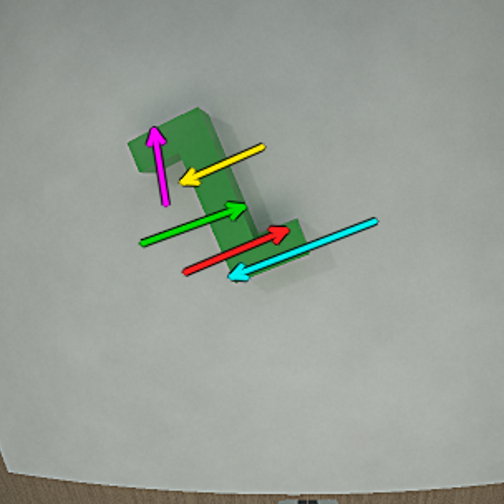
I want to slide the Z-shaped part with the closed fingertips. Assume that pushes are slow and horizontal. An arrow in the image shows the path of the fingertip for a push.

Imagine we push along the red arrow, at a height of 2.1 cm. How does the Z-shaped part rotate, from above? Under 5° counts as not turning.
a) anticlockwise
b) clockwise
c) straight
a
